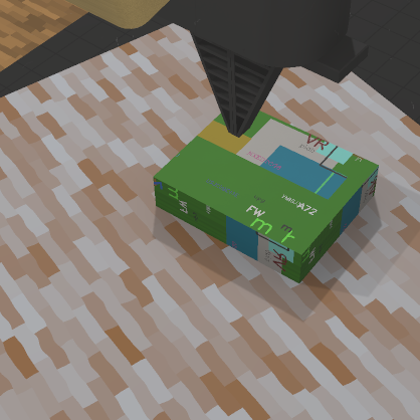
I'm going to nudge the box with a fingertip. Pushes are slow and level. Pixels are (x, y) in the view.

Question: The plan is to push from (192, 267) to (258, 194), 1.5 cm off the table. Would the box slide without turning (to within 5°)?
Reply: Yes.
